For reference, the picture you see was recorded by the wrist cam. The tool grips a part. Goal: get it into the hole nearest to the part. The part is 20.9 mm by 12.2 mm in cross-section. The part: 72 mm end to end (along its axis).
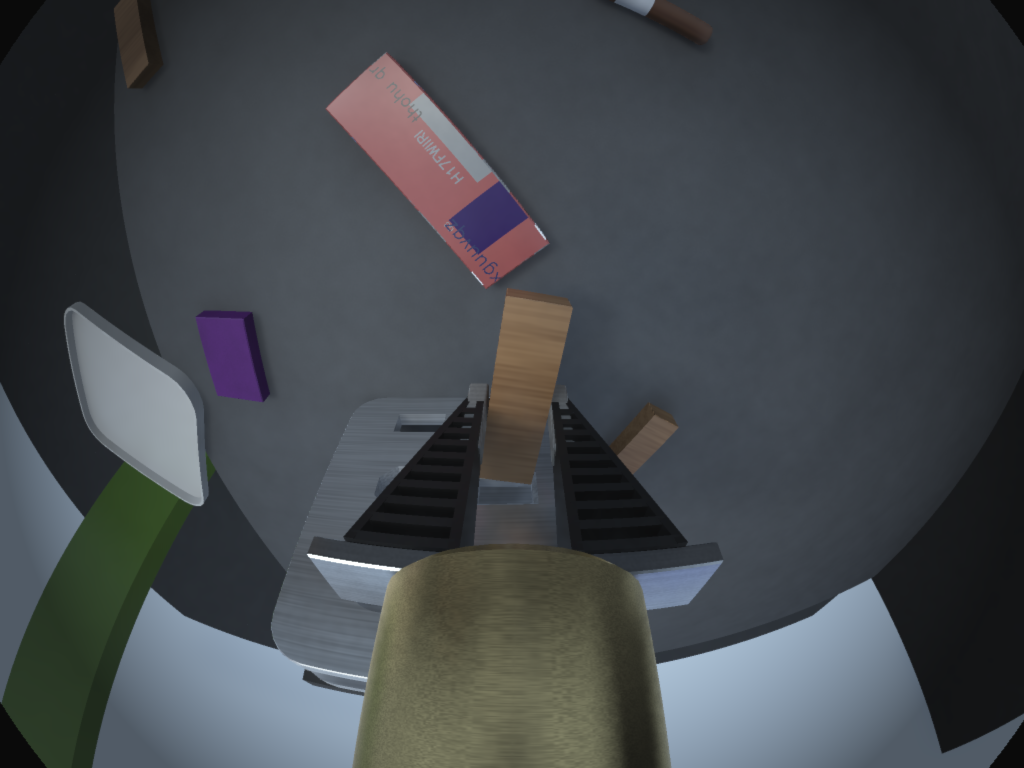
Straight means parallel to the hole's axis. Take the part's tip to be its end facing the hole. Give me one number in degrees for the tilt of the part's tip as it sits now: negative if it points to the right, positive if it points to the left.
+9°

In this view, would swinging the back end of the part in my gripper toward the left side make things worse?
No

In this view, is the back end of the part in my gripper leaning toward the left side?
No

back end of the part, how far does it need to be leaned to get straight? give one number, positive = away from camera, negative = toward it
-7°

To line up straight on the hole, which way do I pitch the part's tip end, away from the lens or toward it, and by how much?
Away from the lens, 7°

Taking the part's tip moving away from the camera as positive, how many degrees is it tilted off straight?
-7°

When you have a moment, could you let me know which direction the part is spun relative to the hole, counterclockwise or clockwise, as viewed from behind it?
Clockwise

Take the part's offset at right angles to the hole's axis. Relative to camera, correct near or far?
Near

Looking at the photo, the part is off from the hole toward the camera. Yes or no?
No
